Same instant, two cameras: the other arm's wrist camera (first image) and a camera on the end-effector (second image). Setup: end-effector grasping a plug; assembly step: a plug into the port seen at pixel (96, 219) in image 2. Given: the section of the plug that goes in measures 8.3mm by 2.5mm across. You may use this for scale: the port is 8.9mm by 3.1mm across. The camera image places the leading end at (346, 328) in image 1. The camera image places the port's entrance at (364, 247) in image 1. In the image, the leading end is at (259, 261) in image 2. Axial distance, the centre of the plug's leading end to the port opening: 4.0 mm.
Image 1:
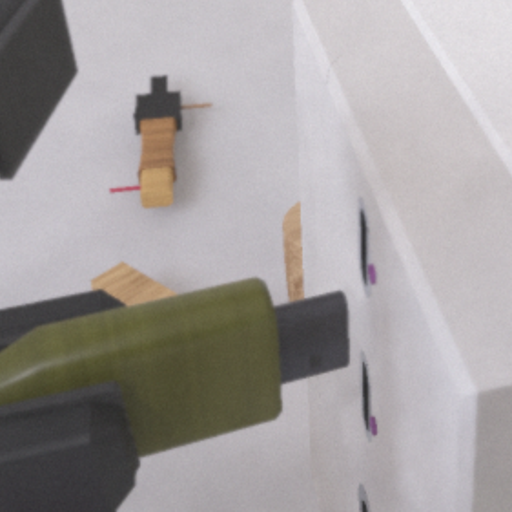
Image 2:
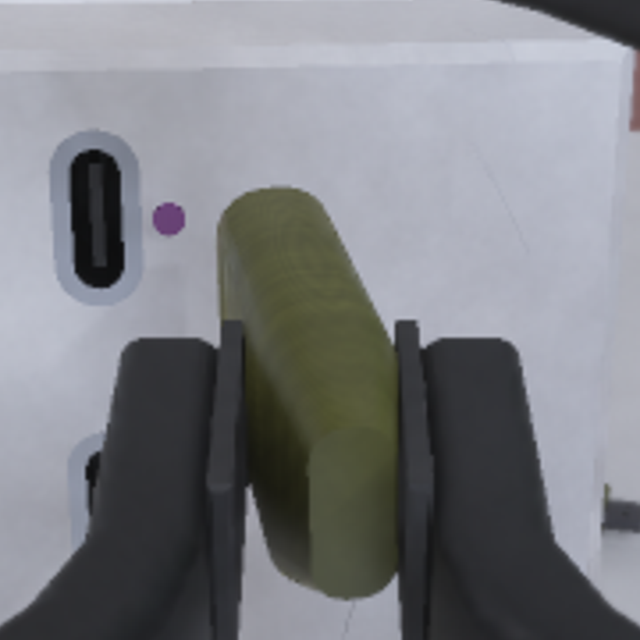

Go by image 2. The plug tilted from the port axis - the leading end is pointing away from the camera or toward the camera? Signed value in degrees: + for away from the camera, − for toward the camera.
0
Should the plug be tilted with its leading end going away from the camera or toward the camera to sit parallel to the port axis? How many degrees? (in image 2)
0°
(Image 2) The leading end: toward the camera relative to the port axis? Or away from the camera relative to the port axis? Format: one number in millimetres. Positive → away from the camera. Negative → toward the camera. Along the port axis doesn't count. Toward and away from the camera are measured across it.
1.3
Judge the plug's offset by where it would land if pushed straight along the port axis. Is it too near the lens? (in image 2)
No
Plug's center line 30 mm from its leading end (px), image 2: (345, 495)
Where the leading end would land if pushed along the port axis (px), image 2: (256, 238)
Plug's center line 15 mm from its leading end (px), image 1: (182, 370)
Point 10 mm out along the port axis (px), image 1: (264, 265)
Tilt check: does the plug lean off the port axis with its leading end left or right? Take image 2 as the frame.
Left
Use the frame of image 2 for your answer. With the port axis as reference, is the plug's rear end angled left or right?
Right
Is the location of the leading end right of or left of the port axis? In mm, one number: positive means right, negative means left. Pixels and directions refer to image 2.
9.6
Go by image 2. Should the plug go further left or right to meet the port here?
left
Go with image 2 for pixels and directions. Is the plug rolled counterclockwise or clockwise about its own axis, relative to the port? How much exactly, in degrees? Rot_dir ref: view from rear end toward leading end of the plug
Counterclockwise, 2°
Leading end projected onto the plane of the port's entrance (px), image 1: (387, 320)
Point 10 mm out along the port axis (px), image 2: (90, 279)
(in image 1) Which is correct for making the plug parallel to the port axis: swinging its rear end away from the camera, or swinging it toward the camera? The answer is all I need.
Away
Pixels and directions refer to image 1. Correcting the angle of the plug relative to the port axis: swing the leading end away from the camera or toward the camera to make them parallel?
Toward
